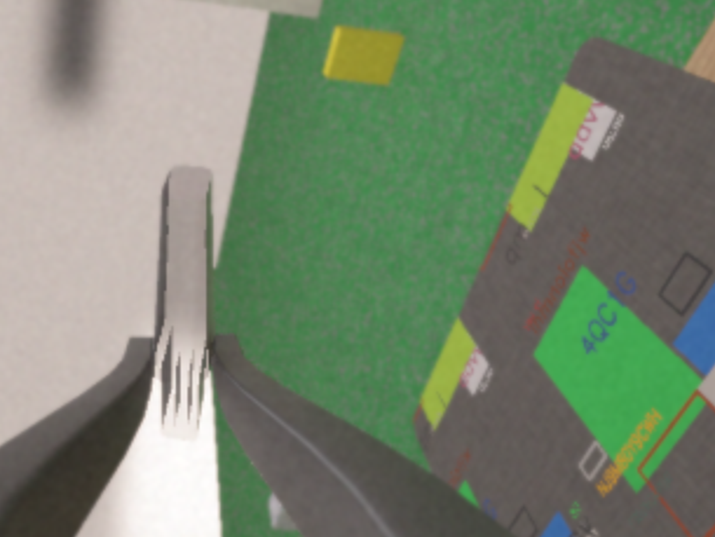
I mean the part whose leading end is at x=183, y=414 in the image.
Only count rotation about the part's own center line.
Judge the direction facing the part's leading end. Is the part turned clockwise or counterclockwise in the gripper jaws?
counterclockwise
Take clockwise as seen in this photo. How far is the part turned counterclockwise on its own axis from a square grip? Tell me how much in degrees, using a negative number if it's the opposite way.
-11
